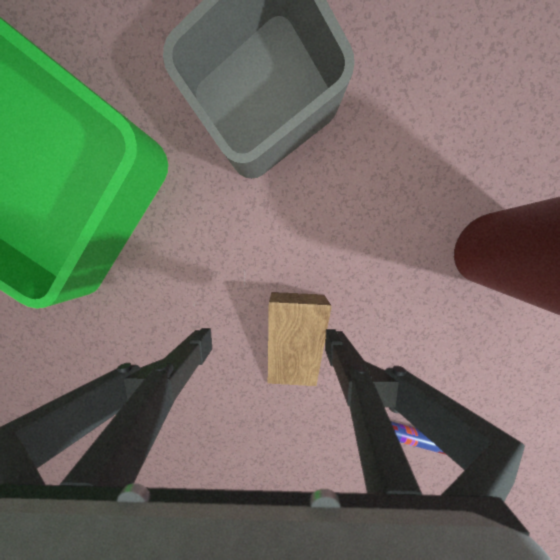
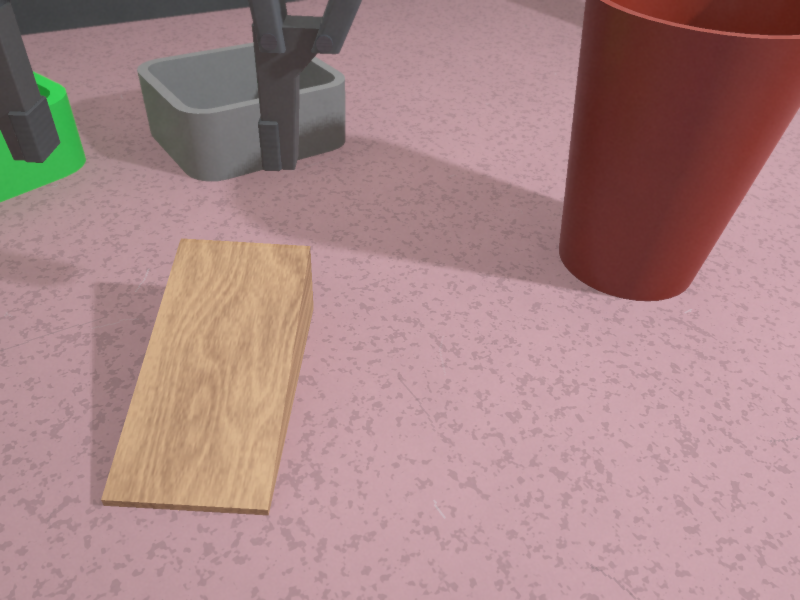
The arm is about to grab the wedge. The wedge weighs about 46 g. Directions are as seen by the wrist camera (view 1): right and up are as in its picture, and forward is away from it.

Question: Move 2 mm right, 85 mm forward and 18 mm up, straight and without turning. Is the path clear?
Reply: No
